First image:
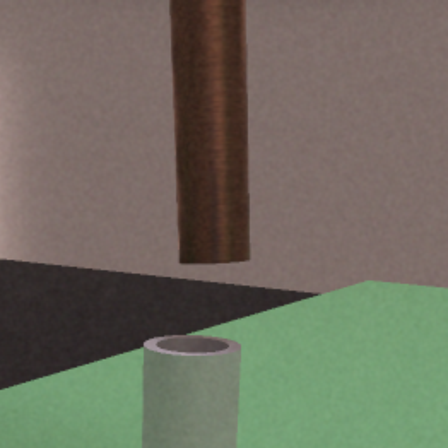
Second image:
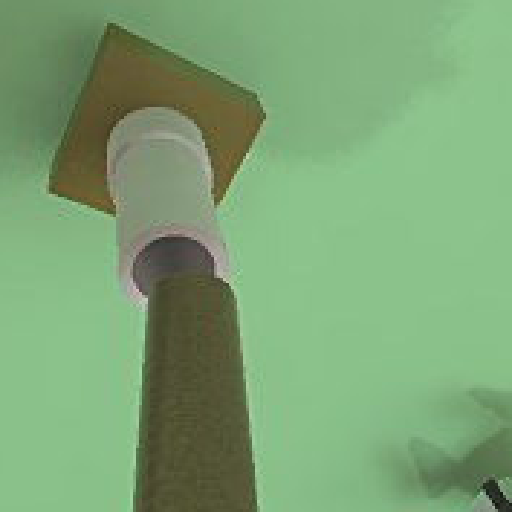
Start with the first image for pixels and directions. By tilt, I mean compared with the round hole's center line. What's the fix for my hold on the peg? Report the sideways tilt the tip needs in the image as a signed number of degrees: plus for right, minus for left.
-3.7°
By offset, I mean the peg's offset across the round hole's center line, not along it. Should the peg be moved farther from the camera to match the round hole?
No
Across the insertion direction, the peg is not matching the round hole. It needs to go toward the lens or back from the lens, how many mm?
Toward the lens, 2.7 mm.
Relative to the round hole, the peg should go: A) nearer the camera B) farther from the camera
A
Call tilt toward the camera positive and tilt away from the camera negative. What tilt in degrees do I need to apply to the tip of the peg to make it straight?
-3.3°
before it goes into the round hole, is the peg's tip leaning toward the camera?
yes
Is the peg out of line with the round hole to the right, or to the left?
right
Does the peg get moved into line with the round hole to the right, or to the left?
left
